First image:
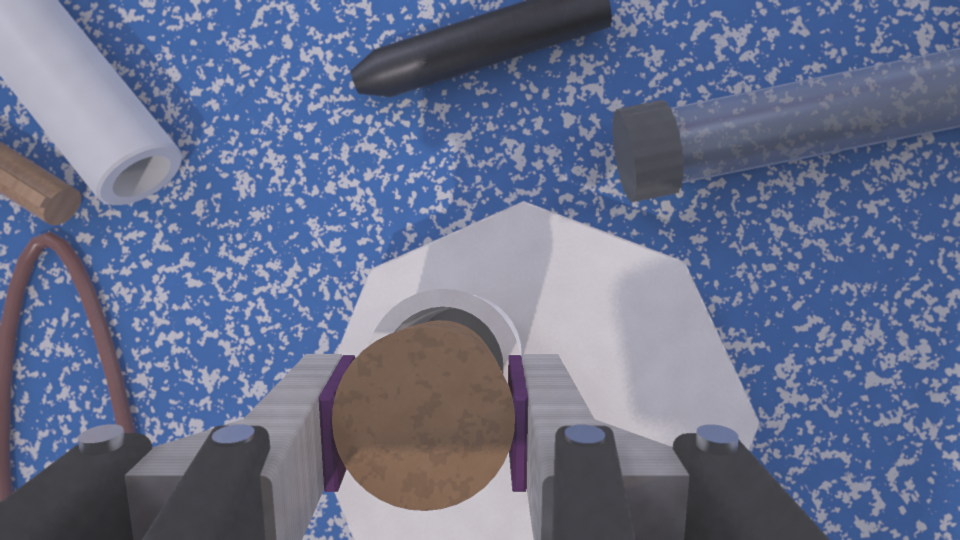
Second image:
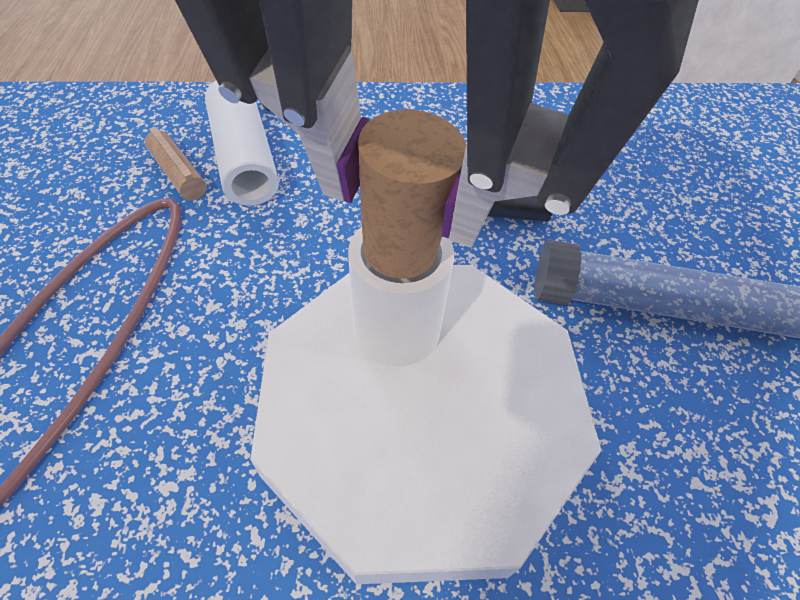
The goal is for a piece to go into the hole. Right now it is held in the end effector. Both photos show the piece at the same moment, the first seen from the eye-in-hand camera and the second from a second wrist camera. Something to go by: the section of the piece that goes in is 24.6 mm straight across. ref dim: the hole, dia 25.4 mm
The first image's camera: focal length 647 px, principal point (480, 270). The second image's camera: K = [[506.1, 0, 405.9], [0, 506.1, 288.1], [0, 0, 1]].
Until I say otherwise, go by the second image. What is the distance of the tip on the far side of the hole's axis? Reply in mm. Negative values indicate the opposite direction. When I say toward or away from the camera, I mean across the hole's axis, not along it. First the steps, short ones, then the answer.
Tip at (400, 248), hole at (401, 251)
Gap along the axis ≈ 2.8 mm
Pushed straight in, it lands at (399, 254)
Its miss has a component of 3.0 px towards the camera
Scale that way ≈ 2.41 px/mm
Offset = 3.0 / 2.41 = 1.2 mm
Answer: -1.2
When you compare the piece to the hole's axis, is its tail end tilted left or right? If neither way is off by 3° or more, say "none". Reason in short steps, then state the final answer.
Tip at (400, 248)
30 mm back along its center line: (409, 175)
If it were straight, that would be at (404, 169)
The difference has a component of 5.0 px right
At about 3.9 px/mm, that's 5.0 / 3.9 = 1.3 mm
Its tail end leans asin(1.3 / 30) = 2° that way, so its tip points left
Answer: none
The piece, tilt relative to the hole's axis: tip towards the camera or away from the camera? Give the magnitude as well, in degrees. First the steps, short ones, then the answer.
Tip at (400, 248)
30 mm back along its center line: (409, 175)
If it were straight, that would be at (404, 169)
The difference has a component of 5.5 px towards the camera
At about 2.53 px/mm, that's 5.5 / 2.53 = 2.2 mm
Its tail end leans asin(2.2 / 30) = 4° that way, so its tip points away from the camera
Answer: Away, 4°
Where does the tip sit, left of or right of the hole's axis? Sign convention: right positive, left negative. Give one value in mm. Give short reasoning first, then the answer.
Tip at (400, 248), hole at (401, 251)
Gap along the axis ≈ 2.8 mm
Pushed straight in, it lands at (399, 254)
Its miss has a component of 1.7 px left
Scale that way ≈ 3.23 px/mm
Offset = 1.7 / 3.23 = 0.5 mm
Answer: -0.5
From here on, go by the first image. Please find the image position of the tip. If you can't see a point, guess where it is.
(440, 375)
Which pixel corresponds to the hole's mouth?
(442, 367)
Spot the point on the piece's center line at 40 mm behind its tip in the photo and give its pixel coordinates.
(423, 418)
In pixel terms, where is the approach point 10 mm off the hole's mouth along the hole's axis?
(436, 372)
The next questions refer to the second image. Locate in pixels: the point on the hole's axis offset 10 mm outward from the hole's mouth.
(402, 228)
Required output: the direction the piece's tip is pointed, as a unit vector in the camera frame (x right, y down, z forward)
[-0.09, 0.55, 0.83]
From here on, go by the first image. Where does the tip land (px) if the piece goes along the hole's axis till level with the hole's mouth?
(442, 374)
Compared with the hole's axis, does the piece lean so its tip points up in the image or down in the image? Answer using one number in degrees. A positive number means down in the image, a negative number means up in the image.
-3
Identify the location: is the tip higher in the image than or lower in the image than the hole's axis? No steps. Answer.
Lower
